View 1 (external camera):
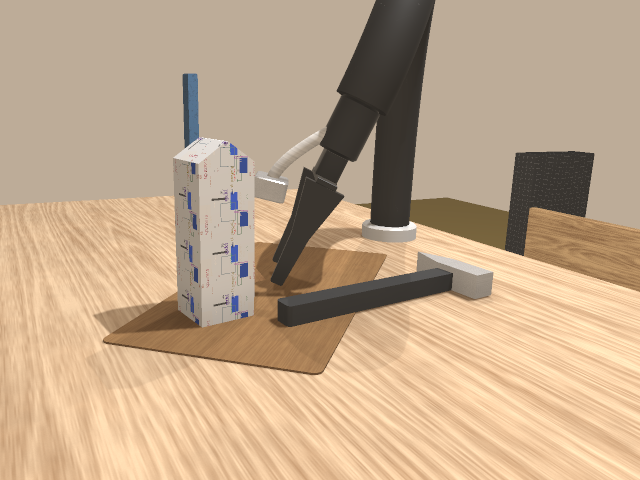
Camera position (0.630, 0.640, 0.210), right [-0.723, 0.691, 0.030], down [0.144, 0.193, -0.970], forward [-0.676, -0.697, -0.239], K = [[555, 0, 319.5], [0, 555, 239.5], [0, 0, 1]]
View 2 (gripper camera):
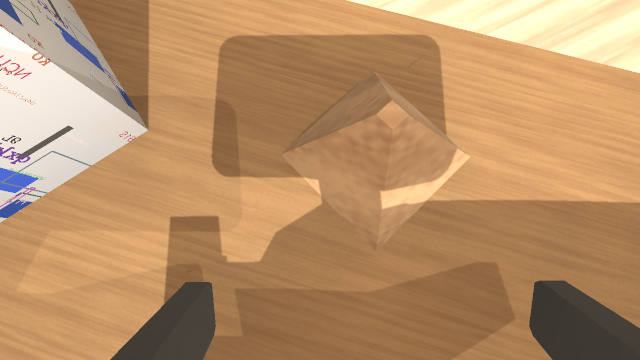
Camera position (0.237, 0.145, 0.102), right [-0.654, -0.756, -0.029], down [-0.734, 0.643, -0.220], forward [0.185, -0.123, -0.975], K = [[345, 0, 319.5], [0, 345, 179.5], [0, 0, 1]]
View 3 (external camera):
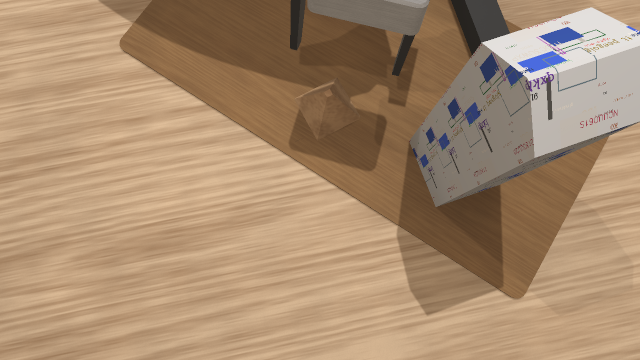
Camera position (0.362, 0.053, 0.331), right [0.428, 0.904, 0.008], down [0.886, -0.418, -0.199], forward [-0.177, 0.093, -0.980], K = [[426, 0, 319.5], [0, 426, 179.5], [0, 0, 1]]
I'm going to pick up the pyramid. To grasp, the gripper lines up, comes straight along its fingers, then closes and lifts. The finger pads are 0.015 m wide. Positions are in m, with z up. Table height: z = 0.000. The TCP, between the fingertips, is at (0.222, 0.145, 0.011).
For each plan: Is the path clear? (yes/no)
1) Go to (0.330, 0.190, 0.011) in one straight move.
no
